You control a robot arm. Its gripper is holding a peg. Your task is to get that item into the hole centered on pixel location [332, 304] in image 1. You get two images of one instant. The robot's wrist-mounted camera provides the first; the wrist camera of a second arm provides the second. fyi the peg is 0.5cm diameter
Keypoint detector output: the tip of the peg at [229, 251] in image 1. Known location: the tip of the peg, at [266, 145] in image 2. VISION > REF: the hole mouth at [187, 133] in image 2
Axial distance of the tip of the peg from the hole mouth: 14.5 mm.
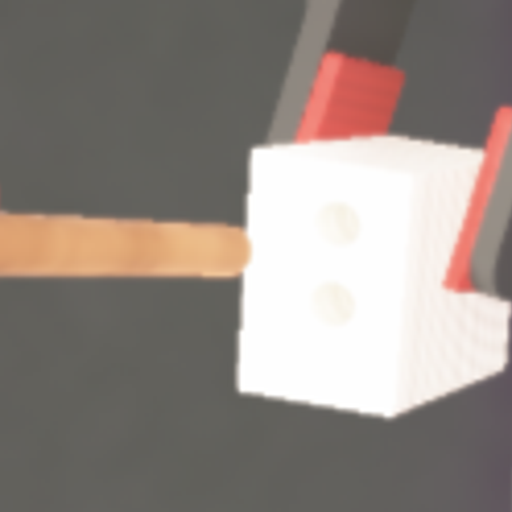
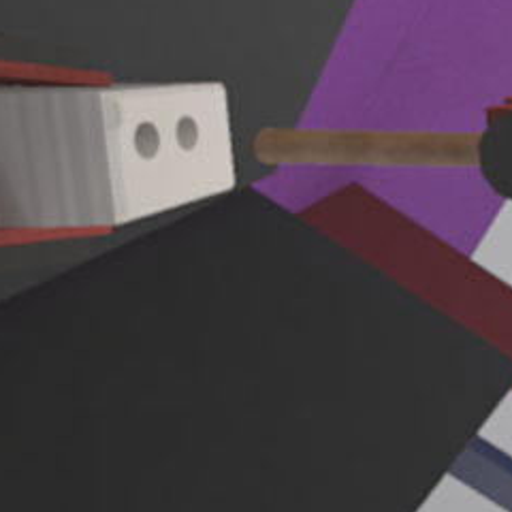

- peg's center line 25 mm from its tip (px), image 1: [8, 243]
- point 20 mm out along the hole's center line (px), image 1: [195, 342]
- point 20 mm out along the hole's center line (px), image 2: [331, 130]
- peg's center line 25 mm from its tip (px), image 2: [440, 148]
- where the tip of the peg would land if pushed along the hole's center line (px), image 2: [153, 147]
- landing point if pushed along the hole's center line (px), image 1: [326, 231]
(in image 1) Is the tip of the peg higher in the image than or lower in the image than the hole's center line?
higher
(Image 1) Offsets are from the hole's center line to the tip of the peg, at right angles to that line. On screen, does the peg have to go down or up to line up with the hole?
Down
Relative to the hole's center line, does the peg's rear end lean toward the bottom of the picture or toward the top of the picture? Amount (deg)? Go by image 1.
up, 10 deg
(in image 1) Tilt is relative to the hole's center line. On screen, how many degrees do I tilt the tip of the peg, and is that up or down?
10°, up
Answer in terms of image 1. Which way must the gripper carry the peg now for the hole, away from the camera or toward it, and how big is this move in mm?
Away from the camera, 2 mm.
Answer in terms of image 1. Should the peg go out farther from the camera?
Yes
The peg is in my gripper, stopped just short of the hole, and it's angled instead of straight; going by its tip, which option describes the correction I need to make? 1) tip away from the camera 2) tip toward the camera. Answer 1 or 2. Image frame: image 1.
2
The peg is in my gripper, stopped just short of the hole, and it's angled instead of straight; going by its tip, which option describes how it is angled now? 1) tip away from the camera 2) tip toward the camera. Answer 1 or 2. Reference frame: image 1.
1
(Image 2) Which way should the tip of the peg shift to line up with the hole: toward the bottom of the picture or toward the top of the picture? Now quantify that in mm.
up, 2 mm
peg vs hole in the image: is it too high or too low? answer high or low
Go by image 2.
low
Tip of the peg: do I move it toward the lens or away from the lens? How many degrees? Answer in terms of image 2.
Toward the lens, 10°
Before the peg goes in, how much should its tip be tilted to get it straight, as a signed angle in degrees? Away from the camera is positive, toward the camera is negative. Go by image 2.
-10°
